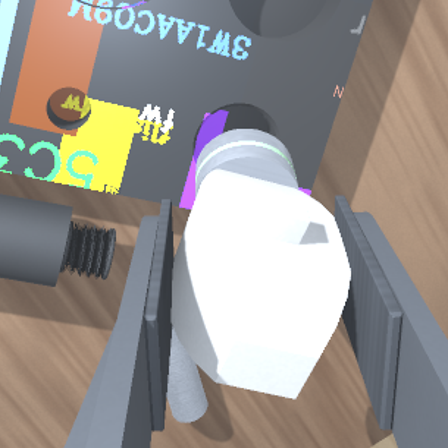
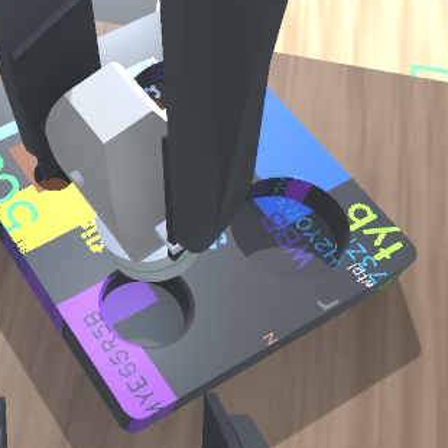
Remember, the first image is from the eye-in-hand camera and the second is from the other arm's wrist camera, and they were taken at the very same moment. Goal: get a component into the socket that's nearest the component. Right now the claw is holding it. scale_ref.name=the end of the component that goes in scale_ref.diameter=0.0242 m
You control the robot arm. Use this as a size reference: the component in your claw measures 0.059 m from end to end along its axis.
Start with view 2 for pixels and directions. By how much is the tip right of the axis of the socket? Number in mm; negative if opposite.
-2.9
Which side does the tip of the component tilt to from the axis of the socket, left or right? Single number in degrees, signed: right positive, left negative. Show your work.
Tip at (154, 238)
50 mm back along its center line: (116, 130)
If it were straight, that would be at (192, 108)
The difference has a component of 65.9 px left
At about 5.25 px/mm, that's 65.9 / 5.25 = 12.6 mm
Its rear end leans asin(12.6 / 50) = 15° that way, so its tip points right
Answer: 15
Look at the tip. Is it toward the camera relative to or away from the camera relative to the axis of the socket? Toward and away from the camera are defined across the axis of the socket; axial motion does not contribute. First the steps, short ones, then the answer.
View 2: tip at (154, 238), socket at (146, 304)
View 1: tip at (243, 168), socket at (237, 146)
Let g be the gap along the axis, d the offset away from view 2's camera, and s the offset to the right in view 2
s ≈ -2.9 mm
In view 2 it looks 16.2 mm out along the axis: 0.44 g + 0.9 d + 0.01 s = 16.2
In view 1 it looks 5.2 mm out along the axis: 0.36 g - 0.92 d + 0.17 s = 5.2
Solving: g = 27.5 mm, d = 4.6 mm
Answer: away
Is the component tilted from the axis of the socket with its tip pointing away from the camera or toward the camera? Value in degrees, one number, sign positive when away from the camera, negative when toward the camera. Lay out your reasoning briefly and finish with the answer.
Tip at (154, 238)
50 mm back along its center line: (116, 130)
If it were straight, that would be at (192, 108)
The difference has a component of 32.6 px toward the camera
At about 4.17 px/mm, that's 32.6 / 4.17 = 7.8 mm
Its rear end leans asin(7.8 / 50) = 9° that way, so its tip points away from the camera
Answer: 9
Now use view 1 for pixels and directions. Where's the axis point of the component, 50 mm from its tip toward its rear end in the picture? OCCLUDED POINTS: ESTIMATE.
(261, 325)
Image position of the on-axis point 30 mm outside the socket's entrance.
(263, 181)
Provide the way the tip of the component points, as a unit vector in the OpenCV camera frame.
[0.02, -0.46, 0.89]
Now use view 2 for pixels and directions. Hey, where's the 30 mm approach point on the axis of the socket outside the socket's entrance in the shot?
(163, 252)
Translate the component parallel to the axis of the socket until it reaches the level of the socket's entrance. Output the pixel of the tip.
(140, 287)
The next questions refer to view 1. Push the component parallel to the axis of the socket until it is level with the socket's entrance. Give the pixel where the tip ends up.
(222, 138)
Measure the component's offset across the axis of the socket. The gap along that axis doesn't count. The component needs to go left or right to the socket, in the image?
Right
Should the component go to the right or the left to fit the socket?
It should go to the right.
